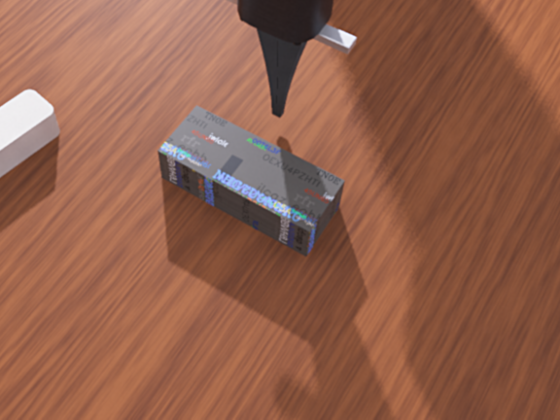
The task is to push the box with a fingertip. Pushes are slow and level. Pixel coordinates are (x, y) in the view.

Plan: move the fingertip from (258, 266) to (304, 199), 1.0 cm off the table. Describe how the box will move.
It slides, and turns counterclockwise by about 25° (seen from above).
